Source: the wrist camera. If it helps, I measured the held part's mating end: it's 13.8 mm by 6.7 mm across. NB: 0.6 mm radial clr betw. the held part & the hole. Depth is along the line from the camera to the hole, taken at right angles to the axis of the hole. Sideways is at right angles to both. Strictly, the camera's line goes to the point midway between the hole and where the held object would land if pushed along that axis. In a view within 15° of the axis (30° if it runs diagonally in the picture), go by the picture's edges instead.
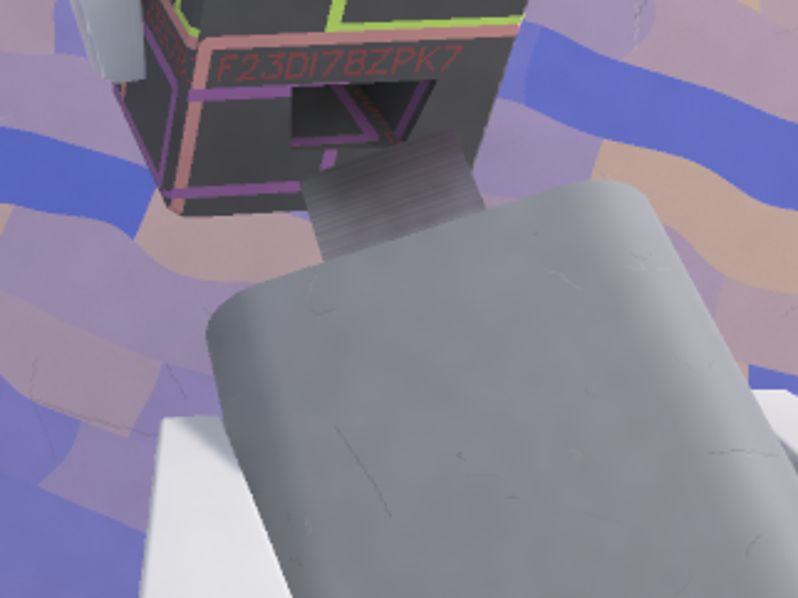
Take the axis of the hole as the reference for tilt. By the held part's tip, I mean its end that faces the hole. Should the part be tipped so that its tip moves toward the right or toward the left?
Its tip should move toward the left.

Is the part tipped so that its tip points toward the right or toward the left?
Its tip points toward the right.

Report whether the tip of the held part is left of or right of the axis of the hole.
left

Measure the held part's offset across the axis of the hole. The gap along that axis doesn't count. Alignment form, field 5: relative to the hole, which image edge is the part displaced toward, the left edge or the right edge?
Left edge

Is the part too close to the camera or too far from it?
Too close

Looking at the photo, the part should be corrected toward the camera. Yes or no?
No

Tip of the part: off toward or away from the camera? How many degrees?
Toward, 3°

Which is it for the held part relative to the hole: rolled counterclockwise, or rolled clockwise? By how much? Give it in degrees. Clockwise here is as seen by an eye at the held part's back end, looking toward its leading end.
29° counterclockwise

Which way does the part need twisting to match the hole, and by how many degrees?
Clockwise, 29°
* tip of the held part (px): (381, 175)
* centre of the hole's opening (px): (356, 116)
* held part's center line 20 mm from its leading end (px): (445, 349)
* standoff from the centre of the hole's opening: 13 mm
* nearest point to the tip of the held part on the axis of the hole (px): (411, 194)
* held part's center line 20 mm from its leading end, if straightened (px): (482, 322)
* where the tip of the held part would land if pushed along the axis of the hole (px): (328, 97)
